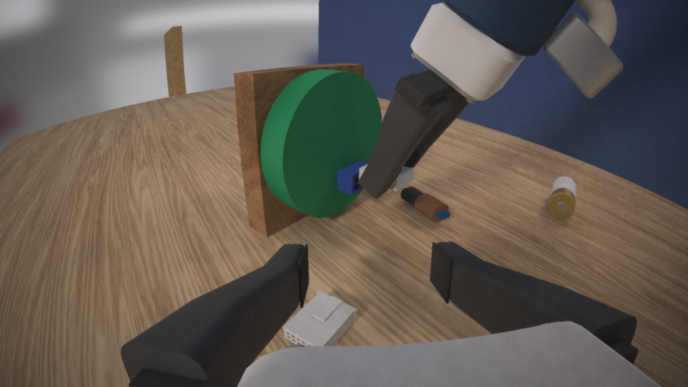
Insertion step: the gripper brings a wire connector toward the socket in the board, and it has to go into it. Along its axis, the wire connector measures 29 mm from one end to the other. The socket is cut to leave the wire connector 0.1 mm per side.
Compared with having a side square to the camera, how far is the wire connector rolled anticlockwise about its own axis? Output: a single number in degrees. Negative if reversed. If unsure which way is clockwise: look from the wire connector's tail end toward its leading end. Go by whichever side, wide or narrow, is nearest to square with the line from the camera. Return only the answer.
23

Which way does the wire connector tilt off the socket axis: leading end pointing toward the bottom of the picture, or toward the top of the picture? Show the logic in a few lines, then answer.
Leading end at [367, 169]
20 mm back along its center line: [393, 176]
If it were straight, that would be at [393, 178]
The difference has a component of 2.0 px toward the top of the picture
At about 1.55 px/mm, that's 2.0 / 1.55 = 1.3 mm
Its tail end leans asin(1.3 / 20) = 4° that way, so its leading end points toward the bottom of the picture
Answer: Down

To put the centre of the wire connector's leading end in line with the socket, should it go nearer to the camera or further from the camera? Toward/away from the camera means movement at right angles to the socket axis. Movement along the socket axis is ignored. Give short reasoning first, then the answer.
Leading end at [367, 169], socket at [363, 179]
Gap along the axis ≈ 2.6 mm
Pushed straight in, it lands at [364, 168]
Its miss has a component of 2.3 px nearer to the camera
Scale that way ≈ 0.77 px/mm
Offset = 2.3 / 0.77 = 3.0 mm
Answer: Further

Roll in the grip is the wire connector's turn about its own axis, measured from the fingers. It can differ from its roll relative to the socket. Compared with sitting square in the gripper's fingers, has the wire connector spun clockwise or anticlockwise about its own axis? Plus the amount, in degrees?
Clockwise, 8°

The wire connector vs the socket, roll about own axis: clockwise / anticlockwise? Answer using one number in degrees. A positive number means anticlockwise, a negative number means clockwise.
-1

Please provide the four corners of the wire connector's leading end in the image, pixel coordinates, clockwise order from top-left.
[358, 167], [376, 159], [376, 171], [358, 180]

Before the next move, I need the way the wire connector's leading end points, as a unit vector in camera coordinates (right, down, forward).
[-0.78, -0.24, 0.57]

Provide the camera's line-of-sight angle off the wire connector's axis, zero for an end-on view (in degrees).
58°

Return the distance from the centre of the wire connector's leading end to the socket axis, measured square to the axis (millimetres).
7.9 mm
